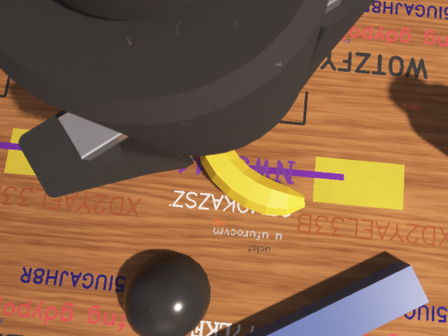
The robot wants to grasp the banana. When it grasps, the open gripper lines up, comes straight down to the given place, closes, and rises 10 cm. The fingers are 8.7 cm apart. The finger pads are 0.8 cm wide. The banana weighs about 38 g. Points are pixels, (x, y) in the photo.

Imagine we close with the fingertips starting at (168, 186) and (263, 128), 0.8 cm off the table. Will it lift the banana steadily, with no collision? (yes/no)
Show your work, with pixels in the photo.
Way in: clear.
The fingers overlap it by 1.6 cm from their tips.
Width at the pads: 2.6 cm
Once gripped, the pads press on it head-on.
Weight: about 38 g
Center of mass: (242, 176), 2.6 cm horizontally from the middle of where it's gripped
The pads can hold that.
Answer: yes
